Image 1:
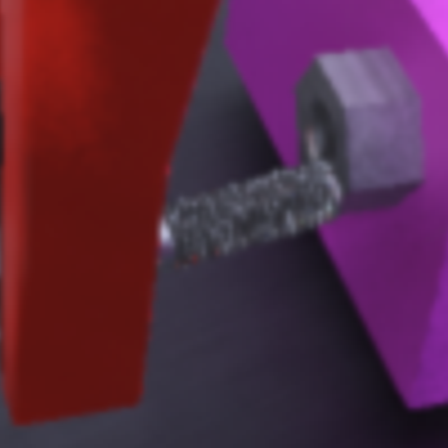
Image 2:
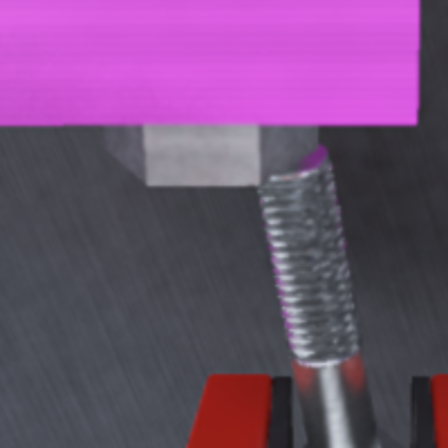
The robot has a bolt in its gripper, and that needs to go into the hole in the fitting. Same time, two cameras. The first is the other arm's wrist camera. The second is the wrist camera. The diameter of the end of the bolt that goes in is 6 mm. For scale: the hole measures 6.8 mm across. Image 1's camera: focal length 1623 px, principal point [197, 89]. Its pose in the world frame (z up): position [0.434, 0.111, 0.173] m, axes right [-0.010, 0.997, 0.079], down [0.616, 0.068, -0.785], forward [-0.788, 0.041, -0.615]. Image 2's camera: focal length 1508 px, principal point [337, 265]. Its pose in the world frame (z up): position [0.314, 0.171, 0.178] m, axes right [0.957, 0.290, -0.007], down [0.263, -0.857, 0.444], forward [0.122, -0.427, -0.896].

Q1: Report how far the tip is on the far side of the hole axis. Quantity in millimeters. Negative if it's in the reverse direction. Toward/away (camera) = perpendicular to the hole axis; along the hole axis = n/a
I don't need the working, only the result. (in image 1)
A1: -3
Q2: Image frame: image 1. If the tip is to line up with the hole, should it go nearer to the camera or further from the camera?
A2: Further
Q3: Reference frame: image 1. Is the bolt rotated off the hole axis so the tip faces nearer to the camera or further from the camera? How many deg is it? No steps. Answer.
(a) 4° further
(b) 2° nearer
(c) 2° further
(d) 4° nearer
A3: a
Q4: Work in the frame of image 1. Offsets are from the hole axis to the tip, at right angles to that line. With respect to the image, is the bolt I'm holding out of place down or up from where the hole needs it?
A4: down
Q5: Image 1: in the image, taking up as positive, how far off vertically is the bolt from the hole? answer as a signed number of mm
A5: -5 mm
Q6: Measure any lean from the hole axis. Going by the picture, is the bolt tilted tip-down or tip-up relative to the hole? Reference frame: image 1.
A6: tip-up
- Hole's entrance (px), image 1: [321, 137]
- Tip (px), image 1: [326, 190]
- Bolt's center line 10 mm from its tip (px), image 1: [228, 219]
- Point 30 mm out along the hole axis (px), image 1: [6, 179]
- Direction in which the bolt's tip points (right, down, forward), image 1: [0.91, -0.25, 0.34]
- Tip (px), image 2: [290, 157]
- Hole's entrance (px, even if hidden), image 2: [211, 148]
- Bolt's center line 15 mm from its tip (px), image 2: [322, 328]
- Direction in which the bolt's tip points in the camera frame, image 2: [-0.15, -0.86, -0.49]
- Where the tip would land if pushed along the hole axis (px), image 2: [290, 140]
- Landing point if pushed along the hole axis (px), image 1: [339, 188]
